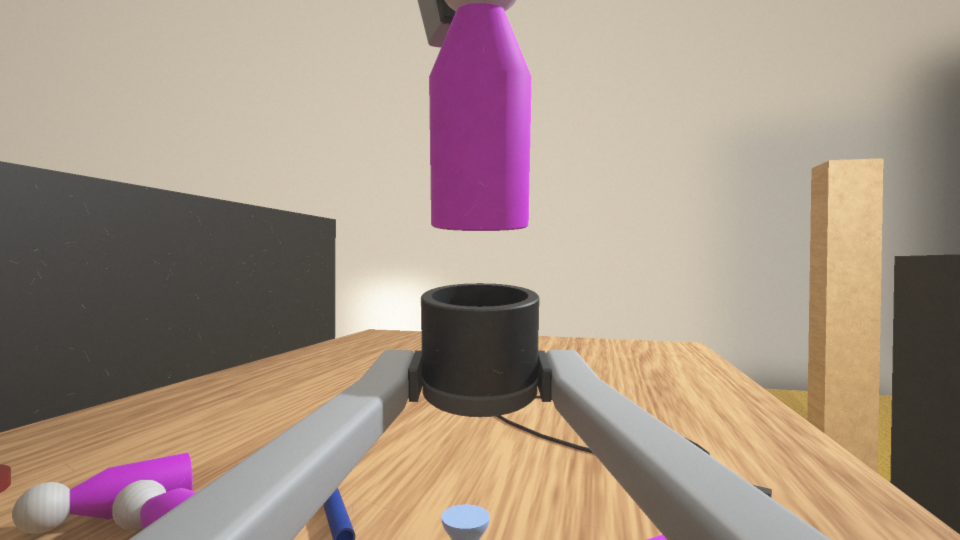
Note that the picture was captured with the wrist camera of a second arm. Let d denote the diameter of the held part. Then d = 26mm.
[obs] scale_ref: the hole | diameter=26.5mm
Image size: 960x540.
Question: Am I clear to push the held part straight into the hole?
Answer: Yes. It's lined up and straight, so slide it straight in.
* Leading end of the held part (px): [479, 226]
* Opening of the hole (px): [479, 294]
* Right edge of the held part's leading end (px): [526, 226]
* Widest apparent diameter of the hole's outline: 97 px
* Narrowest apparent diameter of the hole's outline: 22 px
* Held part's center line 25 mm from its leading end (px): [480, 129]
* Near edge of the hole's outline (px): [480, 306]
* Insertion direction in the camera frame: [0.00, 0.98, 0.18]
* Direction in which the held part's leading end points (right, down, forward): [0.00, 0.98, 0.18]
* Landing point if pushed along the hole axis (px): [479, 294]
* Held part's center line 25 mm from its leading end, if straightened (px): [479, 129]
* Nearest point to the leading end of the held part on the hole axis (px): [479, 226]
